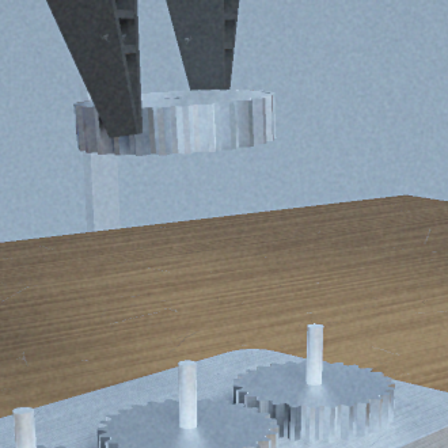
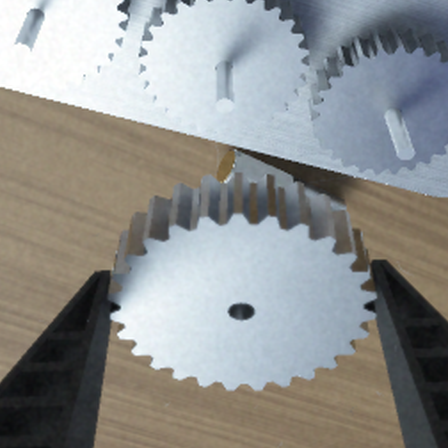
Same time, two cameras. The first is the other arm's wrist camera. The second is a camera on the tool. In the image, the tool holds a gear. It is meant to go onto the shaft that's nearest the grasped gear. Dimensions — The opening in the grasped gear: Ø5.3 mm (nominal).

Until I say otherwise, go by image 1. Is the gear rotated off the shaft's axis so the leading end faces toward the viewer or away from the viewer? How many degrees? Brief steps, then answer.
If it were straight, the gear would be seen about 85° from end-on
It's seen about 84° from end-on
Its back end leans 85 - 84 = 1° toward the viewer, so its leading end points away from the viewer
=> 1° away
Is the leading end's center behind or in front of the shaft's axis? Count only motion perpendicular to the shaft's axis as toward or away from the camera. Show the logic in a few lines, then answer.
Image 1: leading end at (177, 142), shaft at (187, 363)
Image 2: leading end at (241, 267), shaft at (224, 105)
Let g be the gap along the axis, d the offset away from image 1's camera, and s the offset to the right in image 1
s ≈ -1.7 mm
In image 1 it looks 57.5 mm out along the axis: 0.96 g + 0.27 d = 57.5
In image 2 it looks 2.8 mm across the axis (right is positive): 0.9 d + 0.43 s = 2.8
Solving: g = 58.8 mm, d = 3.9 mm
=> behind
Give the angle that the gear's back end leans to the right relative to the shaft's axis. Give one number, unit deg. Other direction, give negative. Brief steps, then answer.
Leading end at (177, 142)
10 mm back along its center line: (174, 102)
If it were straight, that would be at (176, 101)
The difference has a component of 1.8 px to the left
At about 3.87 px/mm, that's 1.8 / 3.87 = 0.5 mm
Its back end leans asin(0.5 / 10) = 3° that way, so its leading end points to the right
=> -3
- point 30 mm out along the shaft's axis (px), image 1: (185, 255)
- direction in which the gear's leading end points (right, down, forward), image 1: [0.05, 0.91, 0.41]
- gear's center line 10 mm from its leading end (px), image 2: (241, 307)
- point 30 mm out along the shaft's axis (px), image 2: (226, 181)
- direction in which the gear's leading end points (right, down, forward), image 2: [0.02, -0.54, 0.84]
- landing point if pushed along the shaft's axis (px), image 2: (234, 96)
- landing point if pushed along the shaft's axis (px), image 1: (181, 359)
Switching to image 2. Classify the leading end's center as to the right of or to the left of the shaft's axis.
right
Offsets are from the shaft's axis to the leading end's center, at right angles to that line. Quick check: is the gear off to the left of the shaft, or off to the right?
It's off to the right.
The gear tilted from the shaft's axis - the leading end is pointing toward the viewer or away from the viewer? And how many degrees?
2° away
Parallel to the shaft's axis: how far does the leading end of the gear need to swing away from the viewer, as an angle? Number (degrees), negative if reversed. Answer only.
-2
